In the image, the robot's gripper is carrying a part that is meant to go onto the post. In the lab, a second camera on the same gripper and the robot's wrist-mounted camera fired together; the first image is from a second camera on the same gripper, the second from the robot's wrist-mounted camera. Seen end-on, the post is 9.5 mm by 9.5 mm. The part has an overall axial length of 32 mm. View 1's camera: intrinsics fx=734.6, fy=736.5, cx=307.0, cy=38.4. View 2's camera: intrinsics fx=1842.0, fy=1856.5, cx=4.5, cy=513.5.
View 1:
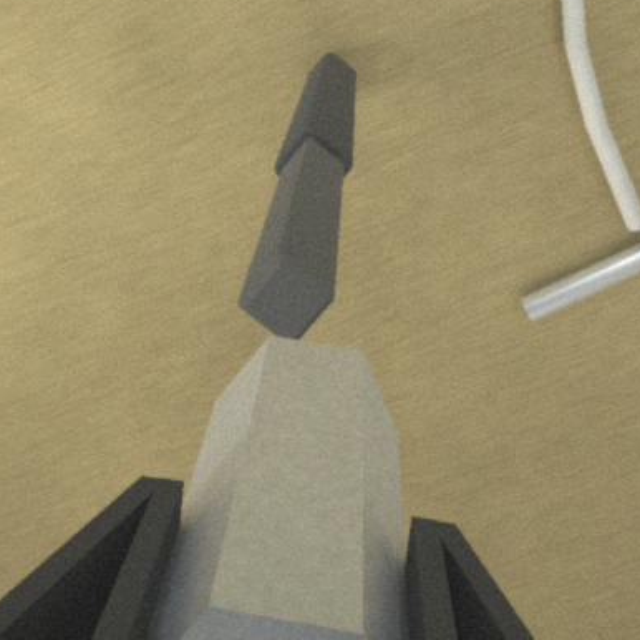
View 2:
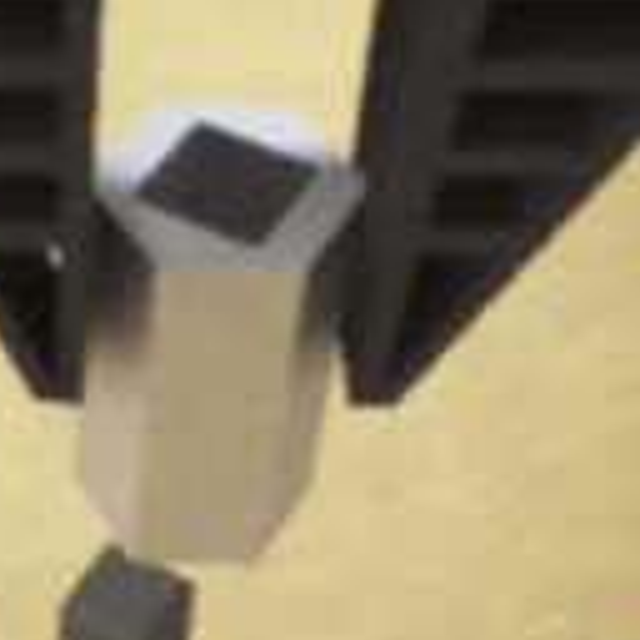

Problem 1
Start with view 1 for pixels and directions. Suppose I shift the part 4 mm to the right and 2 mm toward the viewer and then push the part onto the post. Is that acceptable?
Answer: Not yet. That move goes the wrong way. Move the part 4 mm to the left and 2 mm toward the viewer. Then guide it straight on.
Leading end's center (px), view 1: (305, 414)
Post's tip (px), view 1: (284, 304)
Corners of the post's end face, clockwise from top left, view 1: (279, 263), (327, 301), (290, 344), (242, 307)
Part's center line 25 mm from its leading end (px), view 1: (280, 636)
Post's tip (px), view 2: (127, 590)
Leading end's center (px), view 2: (191, 484)
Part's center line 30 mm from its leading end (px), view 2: (224, 200)
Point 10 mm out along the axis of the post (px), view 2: (133, 519)
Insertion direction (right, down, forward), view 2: [0.00, 0.63, 0.78]
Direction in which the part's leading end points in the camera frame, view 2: [0.00, 0.63, 0.77]
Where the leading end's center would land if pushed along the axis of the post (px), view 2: (177, 613)
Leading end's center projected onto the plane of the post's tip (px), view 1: (315, 326)
